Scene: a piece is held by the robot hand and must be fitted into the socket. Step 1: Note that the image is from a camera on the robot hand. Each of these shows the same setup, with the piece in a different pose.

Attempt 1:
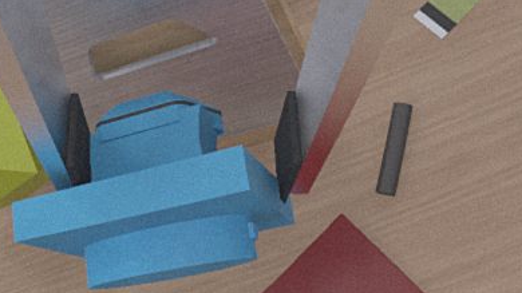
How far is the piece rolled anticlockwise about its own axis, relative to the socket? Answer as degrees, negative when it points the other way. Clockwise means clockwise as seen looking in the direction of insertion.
0
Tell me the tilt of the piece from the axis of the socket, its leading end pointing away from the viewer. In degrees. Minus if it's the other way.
-3
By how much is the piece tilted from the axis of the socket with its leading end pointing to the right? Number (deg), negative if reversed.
0
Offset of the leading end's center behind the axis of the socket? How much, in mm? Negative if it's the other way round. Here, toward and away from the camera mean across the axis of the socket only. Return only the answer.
+3.3
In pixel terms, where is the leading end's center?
[147, 104]
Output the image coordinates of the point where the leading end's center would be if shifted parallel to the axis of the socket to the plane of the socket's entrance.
[140, 54]
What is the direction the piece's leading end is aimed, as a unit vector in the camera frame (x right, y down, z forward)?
[-0.13, -0.95, 0.30]

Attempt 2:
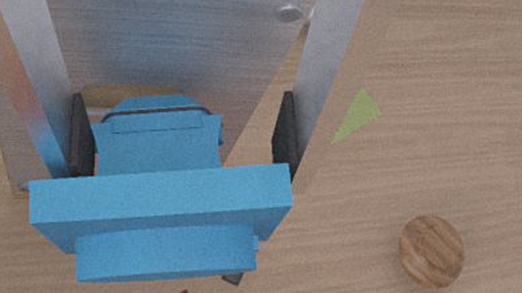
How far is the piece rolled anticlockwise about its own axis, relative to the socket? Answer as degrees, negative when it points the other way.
+9
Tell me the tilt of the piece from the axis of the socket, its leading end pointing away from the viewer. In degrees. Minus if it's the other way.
-5
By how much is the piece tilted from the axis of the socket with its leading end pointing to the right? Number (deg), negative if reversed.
-3
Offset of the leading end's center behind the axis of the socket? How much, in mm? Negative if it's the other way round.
-4.6
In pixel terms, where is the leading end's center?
[155, 103]
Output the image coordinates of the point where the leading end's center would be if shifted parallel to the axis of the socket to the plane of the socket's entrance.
[155, 93]
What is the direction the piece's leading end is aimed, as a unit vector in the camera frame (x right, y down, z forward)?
[-0.06, -0.96, 0.28]

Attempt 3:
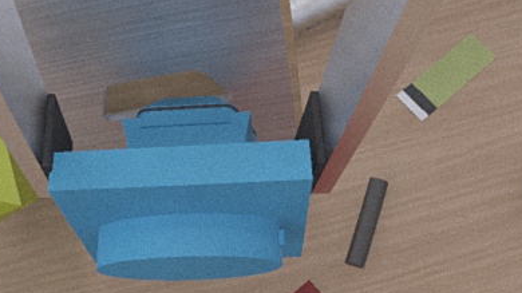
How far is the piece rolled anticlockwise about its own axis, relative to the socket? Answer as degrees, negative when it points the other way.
-6
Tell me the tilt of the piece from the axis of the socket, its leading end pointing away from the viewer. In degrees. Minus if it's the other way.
+5
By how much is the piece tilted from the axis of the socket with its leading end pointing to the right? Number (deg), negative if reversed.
+4
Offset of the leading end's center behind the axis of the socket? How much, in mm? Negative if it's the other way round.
+3.0
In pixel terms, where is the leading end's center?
[188, 108]
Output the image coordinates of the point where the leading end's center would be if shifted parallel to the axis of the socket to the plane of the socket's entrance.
[188, 98]
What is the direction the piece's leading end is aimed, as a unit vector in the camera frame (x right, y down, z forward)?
[0.02, -0.88, 0.48]

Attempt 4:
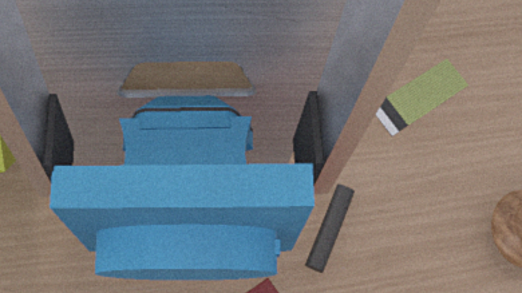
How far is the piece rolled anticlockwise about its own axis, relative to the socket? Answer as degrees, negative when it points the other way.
+3
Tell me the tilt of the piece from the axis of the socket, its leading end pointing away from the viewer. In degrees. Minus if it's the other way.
-1
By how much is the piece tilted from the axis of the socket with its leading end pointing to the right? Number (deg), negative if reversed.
+1
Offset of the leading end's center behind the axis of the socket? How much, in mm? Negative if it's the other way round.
+8.2
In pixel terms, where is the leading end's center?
[186, 104]
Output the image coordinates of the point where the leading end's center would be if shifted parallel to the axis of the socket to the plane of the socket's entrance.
[186, 94]
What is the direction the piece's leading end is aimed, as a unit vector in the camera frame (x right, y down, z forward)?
[0.02, -0.94, 0.33]
